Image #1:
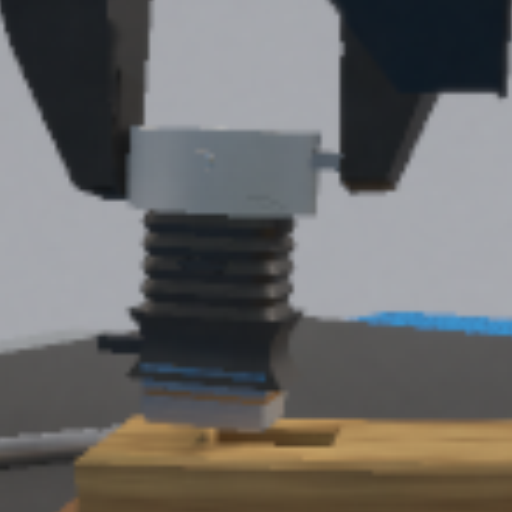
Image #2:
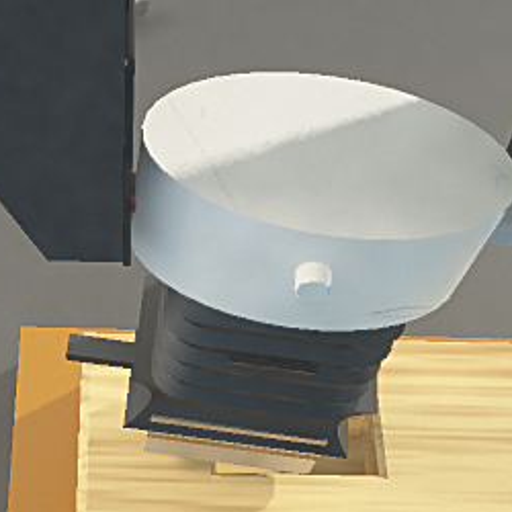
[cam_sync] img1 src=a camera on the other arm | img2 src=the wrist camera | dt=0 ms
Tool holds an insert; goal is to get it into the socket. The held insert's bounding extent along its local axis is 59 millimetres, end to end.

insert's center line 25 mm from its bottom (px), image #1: [217, 298]
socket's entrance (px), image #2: [295, 426]
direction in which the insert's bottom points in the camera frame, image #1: [-0.05, 0.99, 0.16]
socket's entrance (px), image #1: [269, 435]

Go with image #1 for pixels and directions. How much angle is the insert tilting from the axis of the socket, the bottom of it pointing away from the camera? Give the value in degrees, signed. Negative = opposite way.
1.2
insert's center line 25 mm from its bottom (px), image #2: [261, 332]

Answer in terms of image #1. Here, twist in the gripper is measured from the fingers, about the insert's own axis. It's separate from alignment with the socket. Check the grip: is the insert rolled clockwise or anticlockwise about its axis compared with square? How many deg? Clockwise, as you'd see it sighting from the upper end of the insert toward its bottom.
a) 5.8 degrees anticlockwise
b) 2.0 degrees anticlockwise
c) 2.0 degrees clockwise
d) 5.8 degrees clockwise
d
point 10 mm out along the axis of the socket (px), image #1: [268, 386]

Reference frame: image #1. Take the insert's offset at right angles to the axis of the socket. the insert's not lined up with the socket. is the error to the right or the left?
to the left

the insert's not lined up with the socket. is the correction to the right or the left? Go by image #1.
to the right
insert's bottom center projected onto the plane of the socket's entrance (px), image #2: [225, 429]
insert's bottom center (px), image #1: [214, 420]
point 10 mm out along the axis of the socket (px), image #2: [308, 395]
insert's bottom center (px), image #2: [228, 420]

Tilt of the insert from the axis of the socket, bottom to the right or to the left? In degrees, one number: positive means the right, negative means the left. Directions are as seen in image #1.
-2.9

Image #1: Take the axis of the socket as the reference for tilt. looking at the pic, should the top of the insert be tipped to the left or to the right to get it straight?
left
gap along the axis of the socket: 3.1 mm

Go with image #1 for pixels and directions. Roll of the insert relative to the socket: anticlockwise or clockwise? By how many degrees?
clockwise, 5.7 degrees

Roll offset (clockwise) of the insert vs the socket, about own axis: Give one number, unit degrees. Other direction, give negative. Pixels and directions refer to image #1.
5.7
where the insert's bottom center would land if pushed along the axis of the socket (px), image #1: [214, 435]

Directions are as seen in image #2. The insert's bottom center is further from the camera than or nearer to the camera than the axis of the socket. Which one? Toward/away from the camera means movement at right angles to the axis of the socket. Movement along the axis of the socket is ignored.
nearer

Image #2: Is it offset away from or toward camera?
Toward

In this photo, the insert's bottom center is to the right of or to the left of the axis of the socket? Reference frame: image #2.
left

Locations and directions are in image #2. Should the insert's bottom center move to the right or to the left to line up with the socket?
right
